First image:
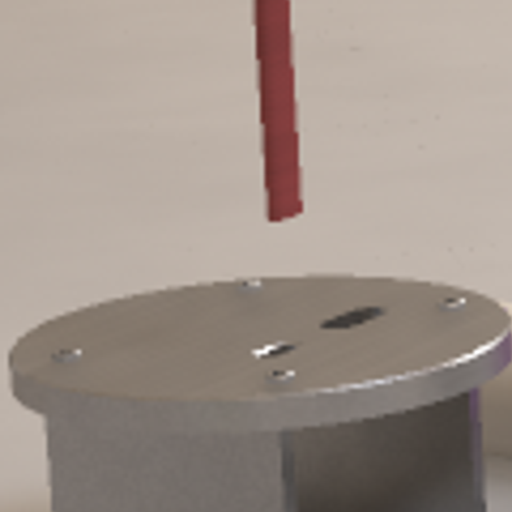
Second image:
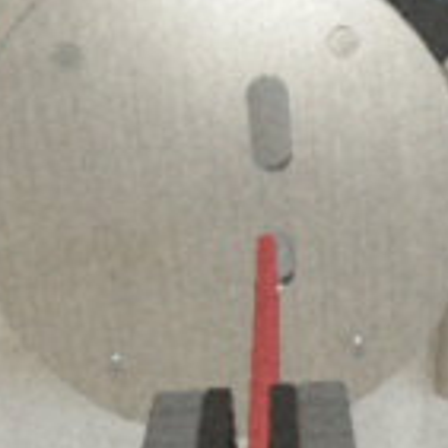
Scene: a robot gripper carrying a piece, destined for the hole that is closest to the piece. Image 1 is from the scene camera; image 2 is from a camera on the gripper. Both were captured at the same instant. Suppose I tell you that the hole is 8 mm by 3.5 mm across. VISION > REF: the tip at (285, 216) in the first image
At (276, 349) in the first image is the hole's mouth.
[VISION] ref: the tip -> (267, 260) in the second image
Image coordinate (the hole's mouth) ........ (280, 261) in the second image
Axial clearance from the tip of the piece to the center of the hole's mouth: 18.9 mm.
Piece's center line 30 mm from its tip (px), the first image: (272, 17)
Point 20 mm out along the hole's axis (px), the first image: (268, 218)
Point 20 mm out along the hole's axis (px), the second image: (281, 306)
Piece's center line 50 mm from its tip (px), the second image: (265, 425)
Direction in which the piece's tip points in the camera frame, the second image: [-0.06, -0.44, 0.90]
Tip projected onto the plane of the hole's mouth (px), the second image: (268, 222)
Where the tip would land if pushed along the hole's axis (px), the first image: (293, 339)

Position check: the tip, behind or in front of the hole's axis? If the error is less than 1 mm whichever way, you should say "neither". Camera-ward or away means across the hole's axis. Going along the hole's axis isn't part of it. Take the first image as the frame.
Behind

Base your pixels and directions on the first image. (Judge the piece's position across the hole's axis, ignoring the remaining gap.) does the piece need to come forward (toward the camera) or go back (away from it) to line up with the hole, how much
forward, 5.7 mm

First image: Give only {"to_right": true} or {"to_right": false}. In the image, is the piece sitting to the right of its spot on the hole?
{"to_right": true}

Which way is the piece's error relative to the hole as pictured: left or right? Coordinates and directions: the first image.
Right

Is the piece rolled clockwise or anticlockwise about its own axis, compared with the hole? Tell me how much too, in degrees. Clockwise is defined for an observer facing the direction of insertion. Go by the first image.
0°

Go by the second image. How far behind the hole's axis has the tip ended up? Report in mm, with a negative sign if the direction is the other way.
-5.9

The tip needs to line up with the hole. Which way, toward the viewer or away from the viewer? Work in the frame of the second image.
Away
